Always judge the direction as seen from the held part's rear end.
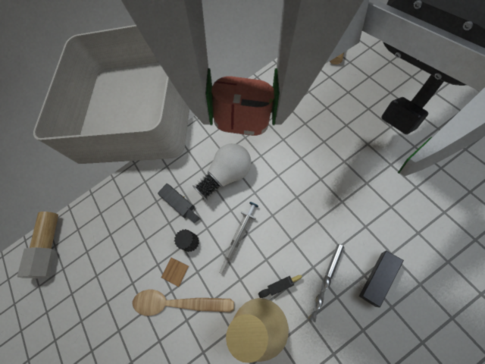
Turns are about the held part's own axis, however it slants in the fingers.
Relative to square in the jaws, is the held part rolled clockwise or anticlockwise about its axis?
clockwise

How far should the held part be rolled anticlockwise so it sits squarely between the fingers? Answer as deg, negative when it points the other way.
7
